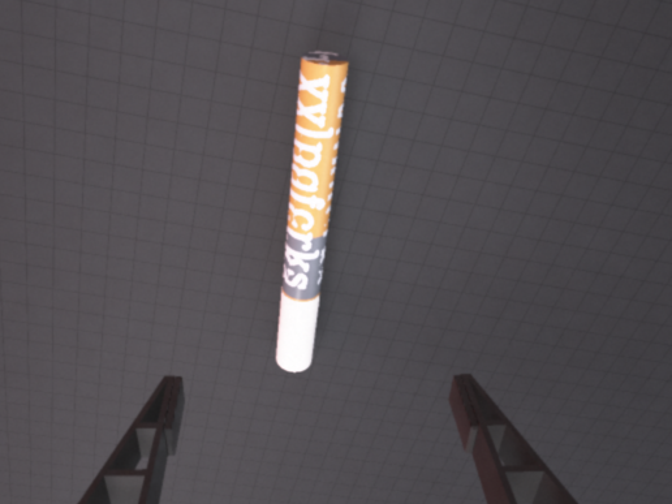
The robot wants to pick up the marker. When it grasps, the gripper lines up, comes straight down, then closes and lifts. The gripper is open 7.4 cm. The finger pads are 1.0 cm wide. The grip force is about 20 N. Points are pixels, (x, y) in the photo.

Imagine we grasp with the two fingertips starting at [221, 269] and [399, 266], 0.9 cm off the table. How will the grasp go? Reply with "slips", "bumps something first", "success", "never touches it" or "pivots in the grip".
success
